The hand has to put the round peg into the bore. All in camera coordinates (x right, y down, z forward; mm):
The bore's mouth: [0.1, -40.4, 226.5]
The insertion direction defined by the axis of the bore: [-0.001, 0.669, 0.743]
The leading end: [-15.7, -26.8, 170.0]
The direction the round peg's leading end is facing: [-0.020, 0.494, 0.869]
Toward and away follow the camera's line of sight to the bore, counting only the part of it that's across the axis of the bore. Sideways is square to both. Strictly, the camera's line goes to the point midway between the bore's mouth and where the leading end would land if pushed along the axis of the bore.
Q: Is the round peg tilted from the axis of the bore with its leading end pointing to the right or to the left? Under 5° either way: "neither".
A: neither
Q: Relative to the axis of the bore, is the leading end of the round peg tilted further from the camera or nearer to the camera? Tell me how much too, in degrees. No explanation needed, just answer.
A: further, 12.4°
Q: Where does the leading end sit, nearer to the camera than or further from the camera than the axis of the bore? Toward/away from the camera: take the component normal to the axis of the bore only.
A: nearer
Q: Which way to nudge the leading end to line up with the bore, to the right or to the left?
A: right
